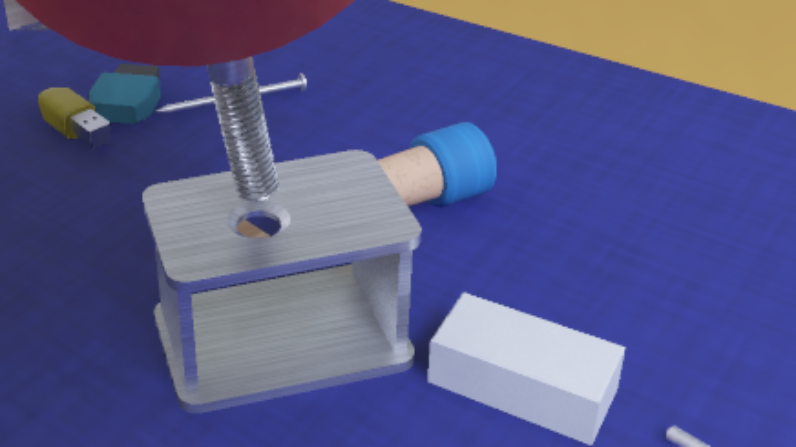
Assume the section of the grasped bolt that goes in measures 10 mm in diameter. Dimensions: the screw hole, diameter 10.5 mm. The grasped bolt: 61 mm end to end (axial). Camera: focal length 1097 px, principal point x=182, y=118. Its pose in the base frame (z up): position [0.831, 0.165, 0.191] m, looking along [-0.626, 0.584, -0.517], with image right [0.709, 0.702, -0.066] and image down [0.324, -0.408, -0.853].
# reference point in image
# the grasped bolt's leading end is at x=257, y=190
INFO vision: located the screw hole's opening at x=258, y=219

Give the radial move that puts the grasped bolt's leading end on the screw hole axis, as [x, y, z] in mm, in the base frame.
[0.0, -0.2, 0.0]
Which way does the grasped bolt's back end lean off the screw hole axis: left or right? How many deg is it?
8° left
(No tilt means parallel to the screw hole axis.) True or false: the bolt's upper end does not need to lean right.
false
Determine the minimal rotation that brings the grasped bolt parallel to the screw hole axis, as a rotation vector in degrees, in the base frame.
[-6, 6, 0]
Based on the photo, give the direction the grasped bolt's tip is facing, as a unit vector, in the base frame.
[0.10, 0.11, -0.99]
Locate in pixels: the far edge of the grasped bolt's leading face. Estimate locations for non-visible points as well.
x=257, y=177
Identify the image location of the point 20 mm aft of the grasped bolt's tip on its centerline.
x=241, y=116
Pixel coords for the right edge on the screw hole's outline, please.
x=281, y=218
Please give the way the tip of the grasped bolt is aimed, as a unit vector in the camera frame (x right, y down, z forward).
[0.21, 0.83, 0.52]
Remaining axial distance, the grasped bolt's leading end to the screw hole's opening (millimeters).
8 mm
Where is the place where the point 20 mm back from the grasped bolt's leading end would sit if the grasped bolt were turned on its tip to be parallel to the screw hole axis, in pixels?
x=254, y=114
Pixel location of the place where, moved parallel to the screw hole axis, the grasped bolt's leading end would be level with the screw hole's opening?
x=258, y=218
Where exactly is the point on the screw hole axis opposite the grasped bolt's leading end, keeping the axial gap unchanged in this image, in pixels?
x=257, y=190
